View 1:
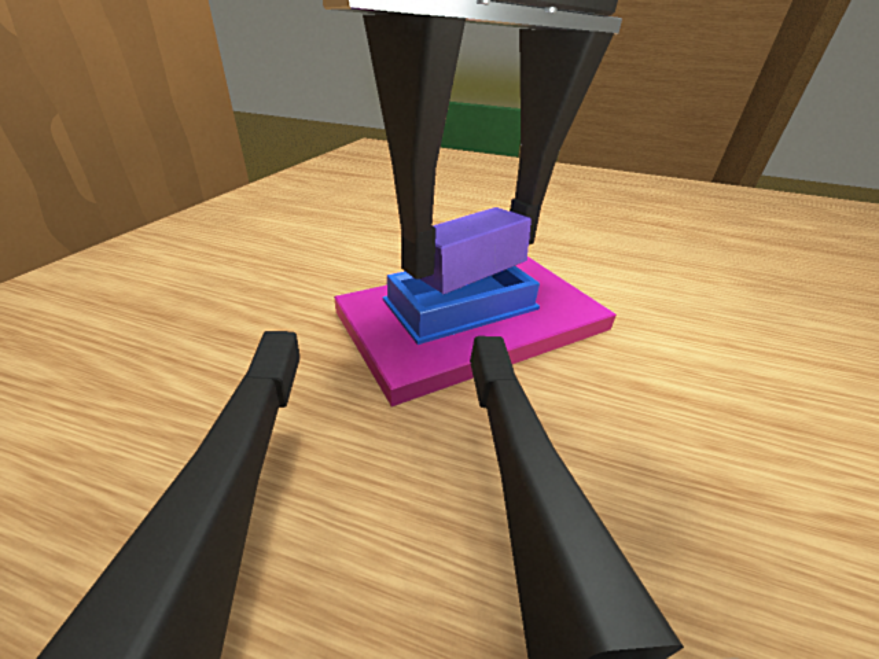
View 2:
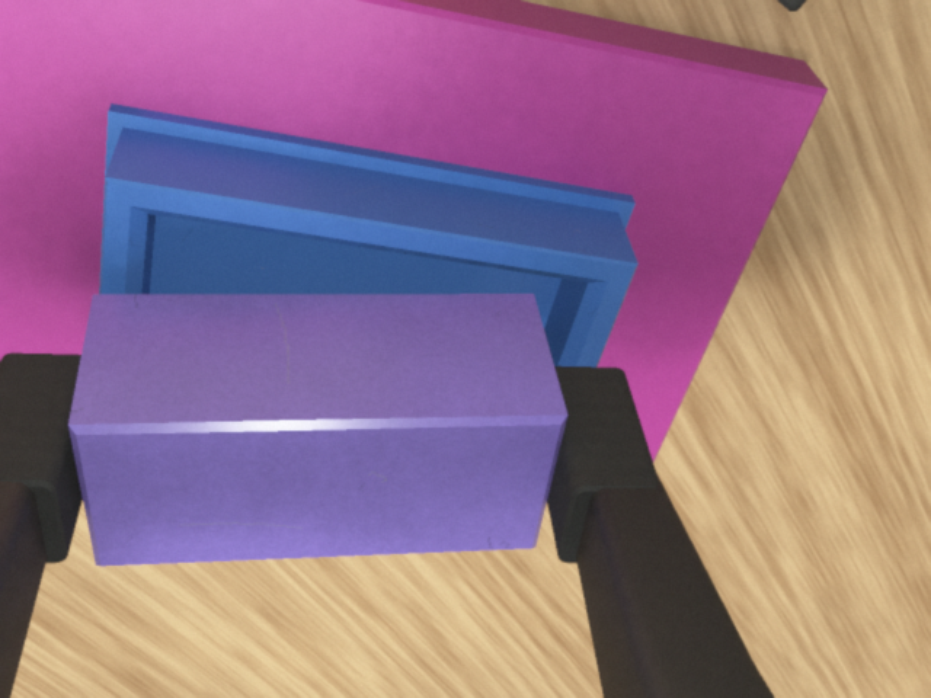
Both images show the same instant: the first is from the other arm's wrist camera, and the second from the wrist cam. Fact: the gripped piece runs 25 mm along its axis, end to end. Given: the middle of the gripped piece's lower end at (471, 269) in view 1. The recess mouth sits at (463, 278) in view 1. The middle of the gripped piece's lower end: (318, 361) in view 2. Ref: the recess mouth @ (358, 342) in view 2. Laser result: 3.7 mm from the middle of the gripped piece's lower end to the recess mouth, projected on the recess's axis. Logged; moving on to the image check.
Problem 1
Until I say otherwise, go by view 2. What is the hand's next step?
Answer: Swing the gripped piece's tail end 2.9 degrees left and 4.5 degrees closer to the camera, pivoting on its leading end. Twist it 8.0 degrees clockwise, as seen from its tail end. Move the gripped piece 5.6 mm right. Then slide it straight in.
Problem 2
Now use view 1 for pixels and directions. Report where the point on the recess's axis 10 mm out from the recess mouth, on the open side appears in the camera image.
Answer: (465, 261)
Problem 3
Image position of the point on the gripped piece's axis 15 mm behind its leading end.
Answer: (471, 242)
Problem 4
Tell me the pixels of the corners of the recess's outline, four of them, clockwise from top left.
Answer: (400, 277), (494, 257), (526, 279), (425, 304)
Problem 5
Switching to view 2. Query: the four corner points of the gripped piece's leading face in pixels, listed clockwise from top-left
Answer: (101, 295), (526, 294), (503, 417), (120, 425)
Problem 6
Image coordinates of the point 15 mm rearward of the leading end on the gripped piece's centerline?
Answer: (322, 440)
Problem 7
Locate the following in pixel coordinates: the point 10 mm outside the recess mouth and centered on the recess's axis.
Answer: (359, 387)
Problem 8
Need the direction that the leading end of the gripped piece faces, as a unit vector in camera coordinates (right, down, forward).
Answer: [-0.13, -0.67, 0.73]
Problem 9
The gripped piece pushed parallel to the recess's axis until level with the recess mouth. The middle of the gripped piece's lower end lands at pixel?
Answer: (319, 345)
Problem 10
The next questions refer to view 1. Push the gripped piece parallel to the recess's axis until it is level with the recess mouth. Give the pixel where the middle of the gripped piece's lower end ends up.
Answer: (470, 275)
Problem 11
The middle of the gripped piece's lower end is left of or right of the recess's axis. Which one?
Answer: right
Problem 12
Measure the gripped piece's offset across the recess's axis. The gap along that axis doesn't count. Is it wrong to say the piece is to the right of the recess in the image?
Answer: No
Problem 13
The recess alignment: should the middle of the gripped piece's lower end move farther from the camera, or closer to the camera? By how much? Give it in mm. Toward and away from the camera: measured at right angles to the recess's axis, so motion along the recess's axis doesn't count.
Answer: 4.3 mm closer
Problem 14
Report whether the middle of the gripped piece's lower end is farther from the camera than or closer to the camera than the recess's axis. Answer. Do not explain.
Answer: farther
